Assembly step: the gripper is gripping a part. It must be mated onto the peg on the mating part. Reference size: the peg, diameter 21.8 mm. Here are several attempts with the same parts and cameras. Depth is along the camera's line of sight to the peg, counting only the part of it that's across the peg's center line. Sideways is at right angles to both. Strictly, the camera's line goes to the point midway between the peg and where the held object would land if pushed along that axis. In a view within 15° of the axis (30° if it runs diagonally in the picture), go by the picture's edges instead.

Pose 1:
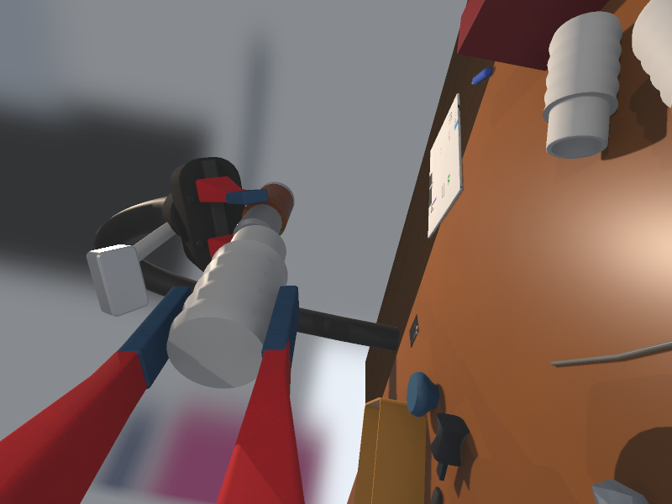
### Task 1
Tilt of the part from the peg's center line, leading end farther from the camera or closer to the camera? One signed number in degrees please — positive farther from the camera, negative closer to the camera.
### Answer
-5
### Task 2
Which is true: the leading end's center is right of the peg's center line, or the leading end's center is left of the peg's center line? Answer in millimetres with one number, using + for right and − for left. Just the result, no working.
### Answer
+4.8
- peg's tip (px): (253, 239)
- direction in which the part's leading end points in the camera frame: [-0.01, -0.47, 0.88]

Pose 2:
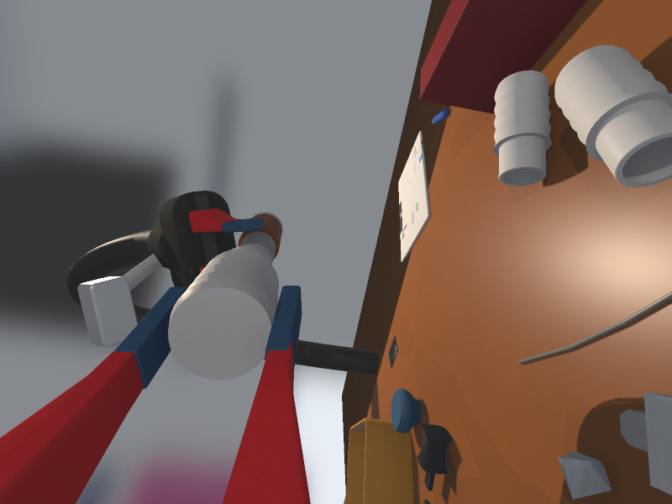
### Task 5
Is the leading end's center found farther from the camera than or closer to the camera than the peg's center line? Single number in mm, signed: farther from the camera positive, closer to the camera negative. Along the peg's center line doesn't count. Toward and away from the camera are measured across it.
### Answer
-3.7
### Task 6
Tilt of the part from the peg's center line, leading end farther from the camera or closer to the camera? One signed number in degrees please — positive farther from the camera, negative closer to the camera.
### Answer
+6
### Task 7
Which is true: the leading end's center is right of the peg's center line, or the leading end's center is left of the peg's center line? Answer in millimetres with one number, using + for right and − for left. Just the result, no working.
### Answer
-1.7
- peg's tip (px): (252, 262)
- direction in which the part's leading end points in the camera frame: [-0.15, -0.20, 0.97]

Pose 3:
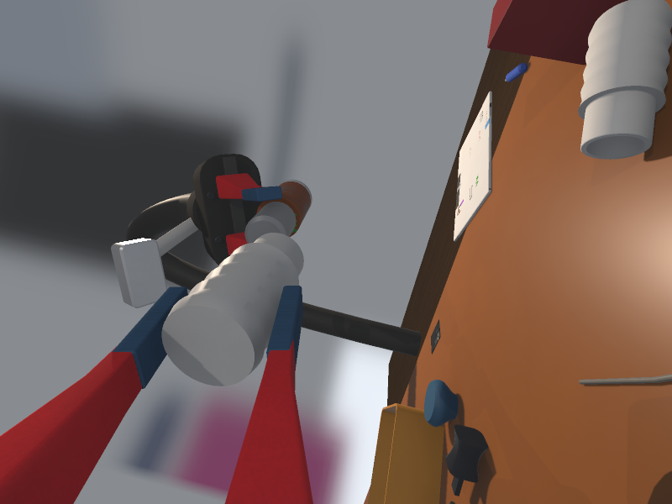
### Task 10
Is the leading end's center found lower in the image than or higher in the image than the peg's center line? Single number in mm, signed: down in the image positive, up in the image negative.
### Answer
+7.5
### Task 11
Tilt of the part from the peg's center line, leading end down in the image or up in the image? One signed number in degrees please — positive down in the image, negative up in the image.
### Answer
0
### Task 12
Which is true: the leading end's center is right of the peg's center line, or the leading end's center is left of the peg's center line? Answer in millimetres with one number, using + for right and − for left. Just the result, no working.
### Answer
+8.2
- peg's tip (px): (264, 237)
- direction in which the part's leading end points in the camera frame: [0.16, -0.38, 0.91]

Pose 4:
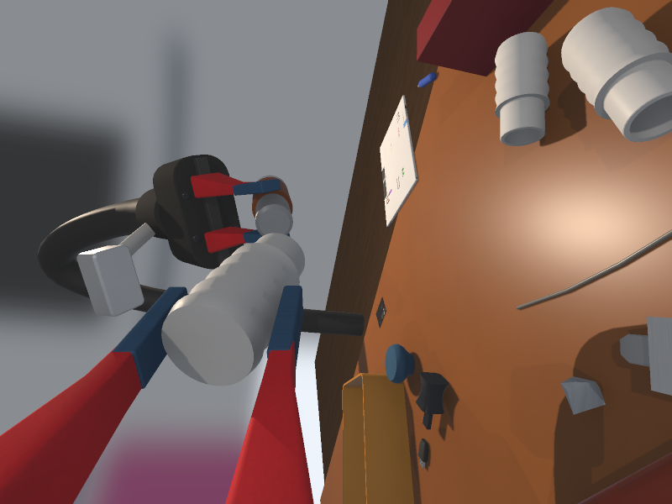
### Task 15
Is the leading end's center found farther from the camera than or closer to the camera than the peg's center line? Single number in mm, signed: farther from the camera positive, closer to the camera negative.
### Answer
+6.4
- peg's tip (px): (274, 223)
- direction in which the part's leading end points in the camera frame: [0.17, -0.37, 0.91]

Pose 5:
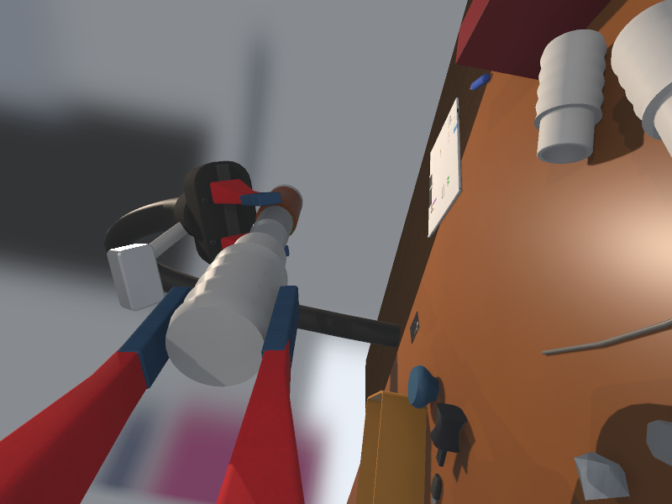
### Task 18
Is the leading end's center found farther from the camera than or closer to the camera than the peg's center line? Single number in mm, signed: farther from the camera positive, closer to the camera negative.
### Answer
0.0
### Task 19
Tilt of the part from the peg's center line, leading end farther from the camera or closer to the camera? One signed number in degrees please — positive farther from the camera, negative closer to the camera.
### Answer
0
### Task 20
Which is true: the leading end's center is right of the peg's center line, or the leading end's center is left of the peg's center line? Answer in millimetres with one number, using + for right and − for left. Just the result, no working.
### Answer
0.0
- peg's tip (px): (268, 238)
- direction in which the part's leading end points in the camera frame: [-0.02, -0.38, 0.92]

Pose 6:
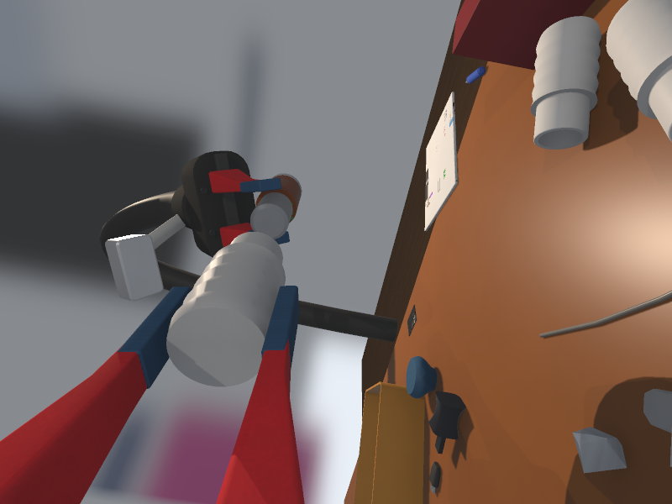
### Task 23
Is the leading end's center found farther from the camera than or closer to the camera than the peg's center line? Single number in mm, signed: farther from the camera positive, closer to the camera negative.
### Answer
+7.6
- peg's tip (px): (268, 223)
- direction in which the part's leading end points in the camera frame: [-0.05, -0.39, 0.92]

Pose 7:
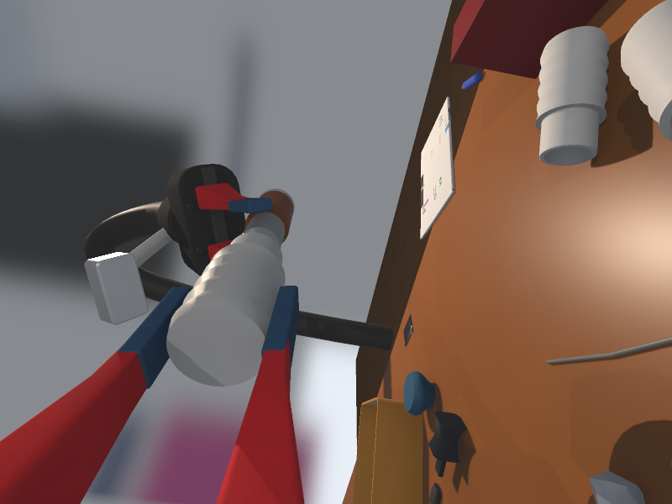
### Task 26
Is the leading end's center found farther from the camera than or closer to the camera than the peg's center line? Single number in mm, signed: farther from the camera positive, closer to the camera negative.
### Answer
0.0
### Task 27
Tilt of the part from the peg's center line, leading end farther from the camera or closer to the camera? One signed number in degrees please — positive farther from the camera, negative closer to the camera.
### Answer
0
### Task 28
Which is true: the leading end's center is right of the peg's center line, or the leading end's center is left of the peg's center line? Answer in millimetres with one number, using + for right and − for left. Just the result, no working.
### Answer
+0.1
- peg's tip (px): (259, 248)
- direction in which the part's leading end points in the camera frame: [-0.05, -0.38, 0.92]

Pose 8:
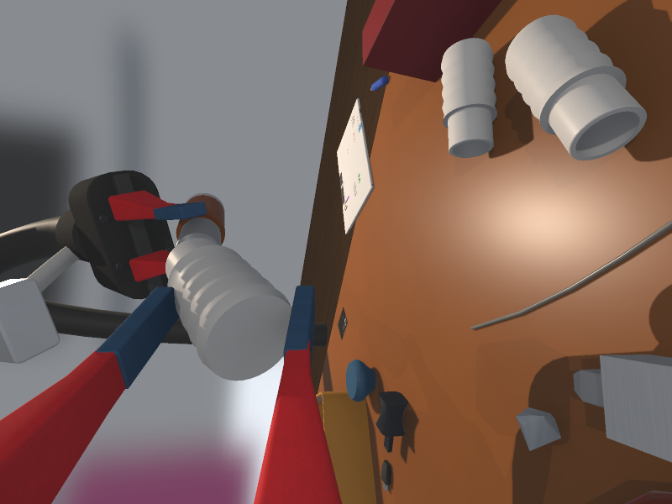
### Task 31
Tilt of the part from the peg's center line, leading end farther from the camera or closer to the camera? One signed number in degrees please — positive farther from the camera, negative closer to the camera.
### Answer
+5
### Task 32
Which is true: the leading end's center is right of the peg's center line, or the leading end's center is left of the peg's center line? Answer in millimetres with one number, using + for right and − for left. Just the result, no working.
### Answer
0.0
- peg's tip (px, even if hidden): (197, 254)
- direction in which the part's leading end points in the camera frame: [-0.58, -0.31, 0.75]
